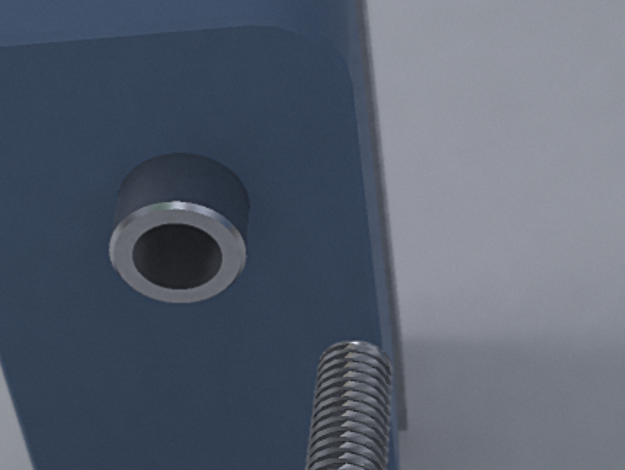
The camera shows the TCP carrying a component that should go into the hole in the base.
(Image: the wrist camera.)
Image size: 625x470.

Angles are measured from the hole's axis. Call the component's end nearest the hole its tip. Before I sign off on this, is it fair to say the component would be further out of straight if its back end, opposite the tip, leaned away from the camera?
No
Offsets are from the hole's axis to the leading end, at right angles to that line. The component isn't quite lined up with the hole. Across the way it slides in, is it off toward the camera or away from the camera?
away
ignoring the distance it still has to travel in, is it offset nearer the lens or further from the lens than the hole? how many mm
further from the lens, 3.8 mm
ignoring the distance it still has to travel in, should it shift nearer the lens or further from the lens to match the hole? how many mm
nearer the lens, 3.8 mm
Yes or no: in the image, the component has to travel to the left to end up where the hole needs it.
Yes
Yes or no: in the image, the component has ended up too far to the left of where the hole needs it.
No
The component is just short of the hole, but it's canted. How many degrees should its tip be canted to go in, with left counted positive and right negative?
+5°
